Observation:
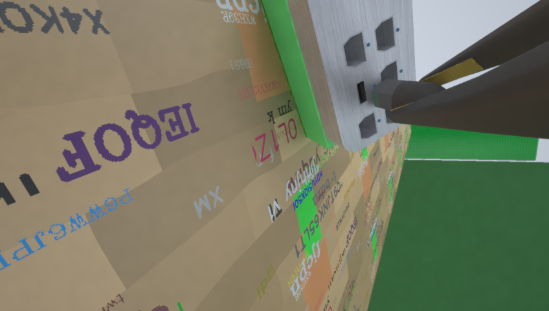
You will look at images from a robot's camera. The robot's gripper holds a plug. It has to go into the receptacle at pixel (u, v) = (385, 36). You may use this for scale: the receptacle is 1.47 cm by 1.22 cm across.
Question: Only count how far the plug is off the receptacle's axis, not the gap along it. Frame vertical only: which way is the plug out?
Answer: Toward the bottom
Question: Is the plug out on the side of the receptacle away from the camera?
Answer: Yes
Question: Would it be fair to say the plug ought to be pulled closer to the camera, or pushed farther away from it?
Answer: pulled
